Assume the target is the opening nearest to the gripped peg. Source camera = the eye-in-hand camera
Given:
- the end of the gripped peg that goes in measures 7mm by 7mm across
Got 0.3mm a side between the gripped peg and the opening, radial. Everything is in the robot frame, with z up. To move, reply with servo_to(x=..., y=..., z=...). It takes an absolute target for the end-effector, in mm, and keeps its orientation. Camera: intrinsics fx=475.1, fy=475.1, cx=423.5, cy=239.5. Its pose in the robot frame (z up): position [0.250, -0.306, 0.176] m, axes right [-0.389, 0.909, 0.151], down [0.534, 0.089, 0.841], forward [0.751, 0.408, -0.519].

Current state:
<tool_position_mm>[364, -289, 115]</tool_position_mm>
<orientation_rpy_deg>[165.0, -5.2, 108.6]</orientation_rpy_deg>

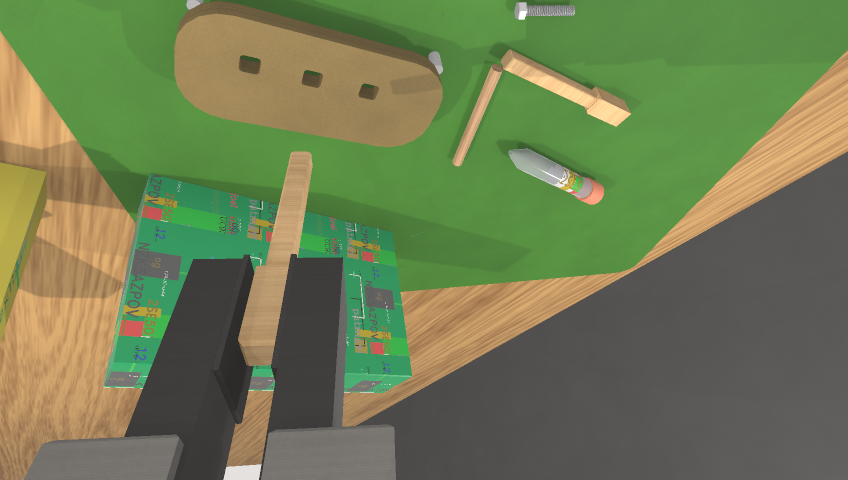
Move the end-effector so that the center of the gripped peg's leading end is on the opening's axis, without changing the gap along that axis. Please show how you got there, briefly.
Now at [364, -289, 115]
Move by [-2, 4, 0]
x: 364 - 2 = 362
y: -289 + 4 = -285
z: 115 + 0 = 115
=> servo_to(x=362, y=-285, z=115)
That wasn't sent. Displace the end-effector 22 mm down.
servo_to(x=364, y=-289, z=93)
